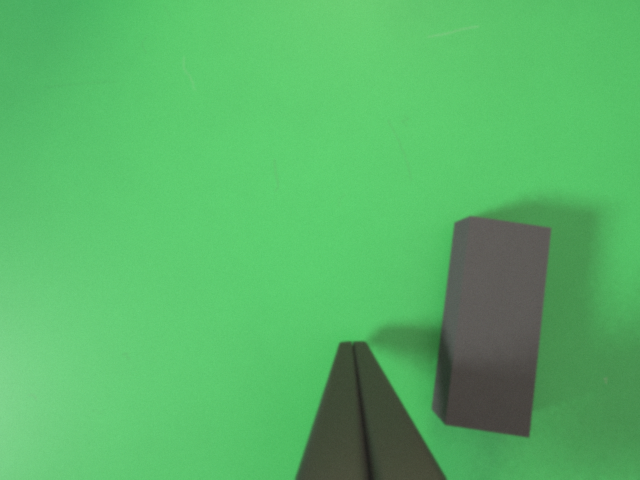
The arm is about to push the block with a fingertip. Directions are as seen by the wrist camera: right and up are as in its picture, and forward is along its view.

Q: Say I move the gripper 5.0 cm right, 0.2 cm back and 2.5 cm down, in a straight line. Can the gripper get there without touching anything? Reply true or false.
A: false

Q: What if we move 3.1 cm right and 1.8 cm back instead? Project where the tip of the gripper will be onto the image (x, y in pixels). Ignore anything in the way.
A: (479, 363)
